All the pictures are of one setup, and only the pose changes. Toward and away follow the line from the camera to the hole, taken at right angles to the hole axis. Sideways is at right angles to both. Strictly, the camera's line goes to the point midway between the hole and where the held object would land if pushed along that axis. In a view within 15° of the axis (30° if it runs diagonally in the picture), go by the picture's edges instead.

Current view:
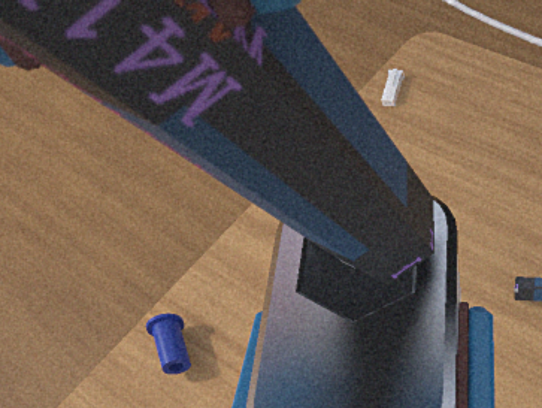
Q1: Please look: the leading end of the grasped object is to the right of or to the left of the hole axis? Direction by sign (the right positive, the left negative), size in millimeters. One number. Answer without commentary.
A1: +4.5
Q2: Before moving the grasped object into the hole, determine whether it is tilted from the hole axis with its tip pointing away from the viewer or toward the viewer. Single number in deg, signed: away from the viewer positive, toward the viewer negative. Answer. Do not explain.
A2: +11
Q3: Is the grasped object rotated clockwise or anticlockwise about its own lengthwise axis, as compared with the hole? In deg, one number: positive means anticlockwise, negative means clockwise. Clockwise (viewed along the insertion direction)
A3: 0
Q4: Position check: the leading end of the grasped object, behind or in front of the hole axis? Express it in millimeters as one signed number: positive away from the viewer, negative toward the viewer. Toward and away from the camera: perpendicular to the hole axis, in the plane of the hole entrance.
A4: +1.8
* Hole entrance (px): (358, 262)
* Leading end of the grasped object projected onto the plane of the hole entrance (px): (390, 241)
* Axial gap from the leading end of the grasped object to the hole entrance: 2.3 mm

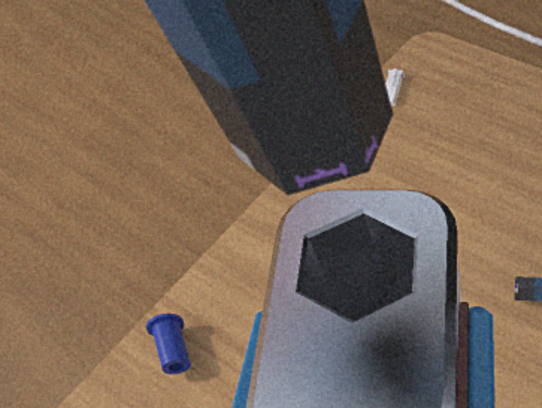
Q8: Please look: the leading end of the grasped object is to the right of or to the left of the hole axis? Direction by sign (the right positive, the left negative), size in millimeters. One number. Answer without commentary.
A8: +0.3
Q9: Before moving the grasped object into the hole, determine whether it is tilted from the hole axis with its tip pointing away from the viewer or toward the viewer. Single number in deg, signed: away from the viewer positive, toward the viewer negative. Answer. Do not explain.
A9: -5
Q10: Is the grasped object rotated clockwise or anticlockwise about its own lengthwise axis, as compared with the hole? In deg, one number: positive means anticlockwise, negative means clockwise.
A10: -13
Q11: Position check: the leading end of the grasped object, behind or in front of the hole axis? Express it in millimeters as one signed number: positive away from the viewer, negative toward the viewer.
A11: -1.8
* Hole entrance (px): (358, 262)
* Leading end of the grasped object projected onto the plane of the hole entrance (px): (364, 273)
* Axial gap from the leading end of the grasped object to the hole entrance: 22.3 mm

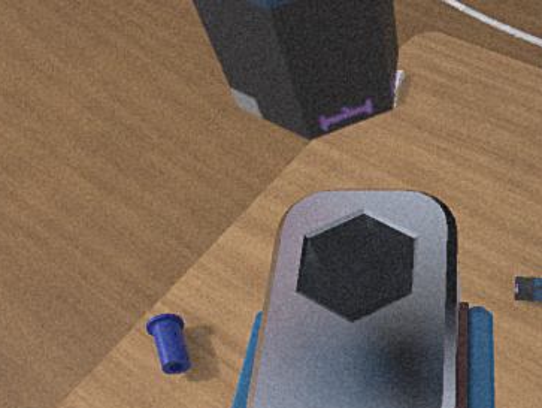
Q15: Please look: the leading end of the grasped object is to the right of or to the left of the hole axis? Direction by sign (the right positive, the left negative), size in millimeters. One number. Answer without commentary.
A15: +2.1
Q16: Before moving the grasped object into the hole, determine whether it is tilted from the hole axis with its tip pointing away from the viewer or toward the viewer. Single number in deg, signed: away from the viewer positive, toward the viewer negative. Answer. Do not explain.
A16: -2
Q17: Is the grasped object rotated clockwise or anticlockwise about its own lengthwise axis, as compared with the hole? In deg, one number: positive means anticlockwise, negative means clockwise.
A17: 0
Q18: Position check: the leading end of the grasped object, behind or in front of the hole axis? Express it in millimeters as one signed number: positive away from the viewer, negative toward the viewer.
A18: -0.8
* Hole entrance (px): (358, 262)
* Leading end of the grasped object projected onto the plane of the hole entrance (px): (376, 263)
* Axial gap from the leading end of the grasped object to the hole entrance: 26.8 mm

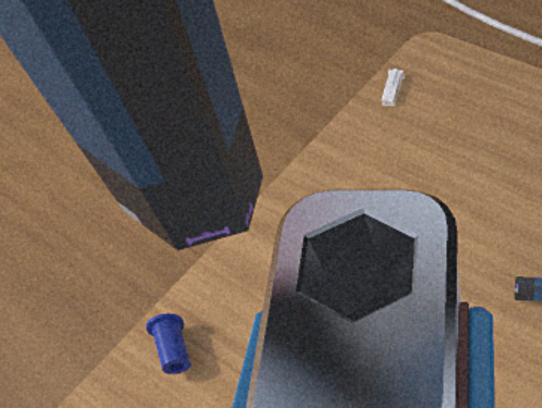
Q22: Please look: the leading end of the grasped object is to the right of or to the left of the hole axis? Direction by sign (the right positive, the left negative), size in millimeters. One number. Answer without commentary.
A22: -12.1
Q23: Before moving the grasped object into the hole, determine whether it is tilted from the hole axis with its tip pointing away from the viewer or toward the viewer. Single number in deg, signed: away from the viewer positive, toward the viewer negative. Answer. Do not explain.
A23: +7
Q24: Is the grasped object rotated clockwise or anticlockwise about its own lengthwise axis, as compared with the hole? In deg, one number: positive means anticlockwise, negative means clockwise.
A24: -4
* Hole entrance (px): (358, 262)
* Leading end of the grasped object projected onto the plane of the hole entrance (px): (245, 263)
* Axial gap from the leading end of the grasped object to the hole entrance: 13.1 mm

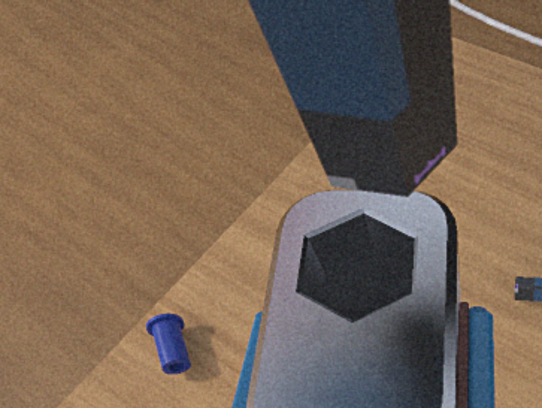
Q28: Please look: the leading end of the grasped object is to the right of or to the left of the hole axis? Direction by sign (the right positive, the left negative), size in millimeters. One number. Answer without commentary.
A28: +6.0
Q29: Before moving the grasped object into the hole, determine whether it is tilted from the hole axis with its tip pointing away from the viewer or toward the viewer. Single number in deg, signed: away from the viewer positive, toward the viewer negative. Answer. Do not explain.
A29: +7
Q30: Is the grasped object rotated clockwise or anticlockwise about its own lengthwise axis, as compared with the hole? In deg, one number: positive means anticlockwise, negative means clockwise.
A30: +21
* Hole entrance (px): (358, 262)
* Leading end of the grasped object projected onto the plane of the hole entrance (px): (408, 259)
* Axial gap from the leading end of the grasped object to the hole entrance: 20.3 mm

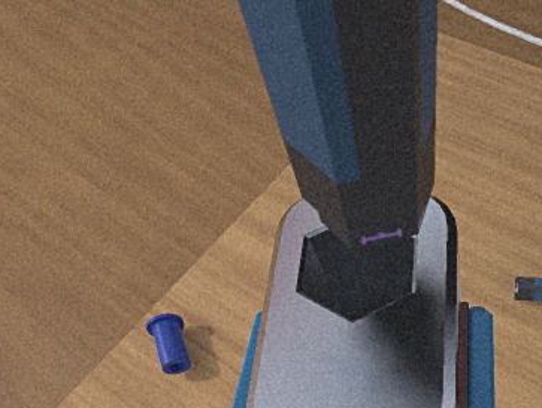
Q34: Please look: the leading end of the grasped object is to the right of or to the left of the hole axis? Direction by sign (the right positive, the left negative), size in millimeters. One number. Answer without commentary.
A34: +3.6
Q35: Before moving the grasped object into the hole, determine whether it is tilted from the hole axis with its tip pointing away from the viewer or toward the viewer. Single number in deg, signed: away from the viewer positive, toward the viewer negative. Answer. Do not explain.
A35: +2
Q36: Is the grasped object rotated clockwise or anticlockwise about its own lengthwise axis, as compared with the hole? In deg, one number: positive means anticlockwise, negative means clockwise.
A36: -13
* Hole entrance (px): (358, 262)
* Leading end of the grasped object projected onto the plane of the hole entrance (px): (388, 259)
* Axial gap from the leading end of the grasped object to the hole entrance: 12.1 mm

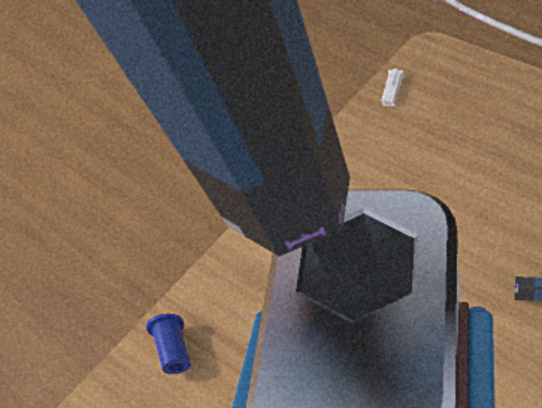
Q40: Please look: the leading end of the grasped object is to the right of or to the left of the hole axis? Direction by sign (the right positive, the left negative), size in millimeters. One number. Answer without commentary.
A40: -4.4
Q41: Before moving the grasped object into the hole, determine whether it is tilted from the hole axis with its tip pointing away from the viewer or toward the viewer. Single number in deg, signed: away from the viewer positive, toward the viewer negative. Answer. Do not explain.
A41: 0
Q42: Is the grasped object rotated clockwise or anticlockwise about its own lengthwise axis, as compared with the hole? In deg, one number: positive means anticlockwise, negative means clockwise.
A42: -2
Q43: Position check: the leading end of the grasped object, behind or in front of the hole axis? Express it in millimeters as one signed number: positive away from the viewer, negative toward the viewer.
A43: +2.3
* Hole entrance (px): (358, 262)
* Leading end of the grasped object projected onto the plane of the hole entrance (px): (318, 260)
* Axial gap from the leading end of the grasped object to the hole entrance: 11.2 mm
